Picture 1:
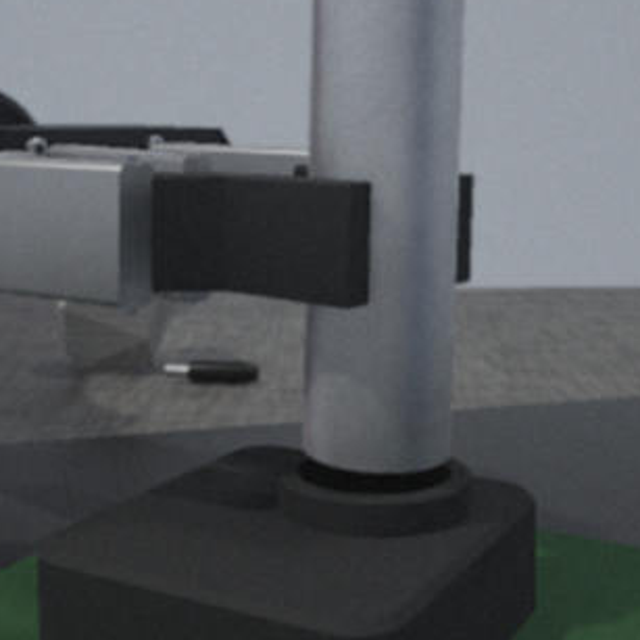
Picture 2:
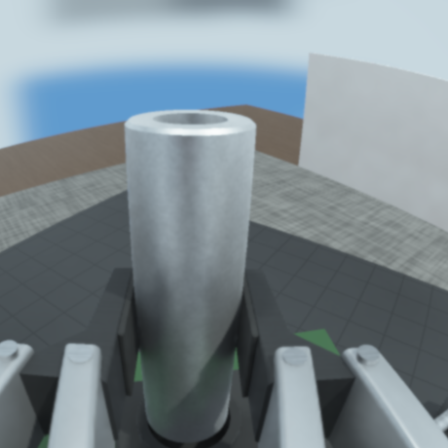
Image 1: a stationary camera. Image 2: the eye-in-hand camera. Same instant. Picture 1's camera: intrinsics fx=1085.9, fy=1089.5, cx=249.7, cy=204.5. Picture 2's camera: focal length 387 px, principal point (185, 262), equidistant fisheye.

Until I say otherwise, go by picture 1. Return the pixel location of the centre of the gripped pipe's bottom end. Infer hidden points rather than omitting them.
(375, 448)
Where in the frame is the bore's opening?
(373, 470)
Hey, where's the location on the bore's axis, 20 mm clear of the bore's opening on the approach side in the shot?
(372, 359)
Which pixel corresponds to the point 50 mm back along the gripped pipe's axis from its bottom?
(383, 168)
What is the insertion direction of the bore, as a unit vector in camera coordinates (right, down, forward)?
[0.02, 1.00, 0.05]
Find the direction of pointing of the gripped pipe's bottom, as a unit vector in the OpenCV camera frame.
[-0.01, 1.00, 0.09]
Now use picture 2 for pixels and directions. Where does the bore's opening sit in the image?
(188, 416)
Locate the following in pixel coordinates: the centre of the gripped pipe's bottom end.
(186, 409)
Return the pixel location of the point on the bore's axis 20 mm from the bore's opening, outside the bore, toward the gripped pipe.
(189, 378)
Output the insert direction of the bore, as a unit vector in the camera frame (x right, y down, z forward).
[0.00, 0.84, 0.55]
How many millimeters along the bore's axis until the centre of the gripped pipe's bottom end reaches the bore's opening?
4 mm
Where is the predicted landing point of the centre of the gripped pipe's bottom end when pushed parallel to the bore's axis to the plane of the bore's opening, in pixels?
(186, 415)
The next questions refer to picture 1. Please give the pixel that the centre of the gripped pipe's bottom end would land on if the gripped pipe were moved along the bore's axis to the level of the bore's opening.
(376, 469)
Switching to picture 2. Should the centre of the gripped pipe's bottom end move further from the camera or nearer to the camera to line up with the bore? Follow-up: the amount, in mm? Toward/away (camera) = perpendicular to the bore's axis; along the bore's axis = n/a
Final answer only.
0 mm
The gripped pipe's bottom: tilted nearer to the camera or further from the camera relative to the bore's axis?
nearer
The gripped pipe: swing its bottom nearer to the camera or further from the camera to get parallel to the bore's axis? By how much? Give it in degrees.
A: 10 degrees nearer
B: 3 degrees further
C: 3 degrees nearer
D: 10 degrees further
B
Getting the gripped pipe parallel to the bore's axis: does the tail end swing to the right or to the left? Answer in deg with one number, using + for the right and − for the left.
0
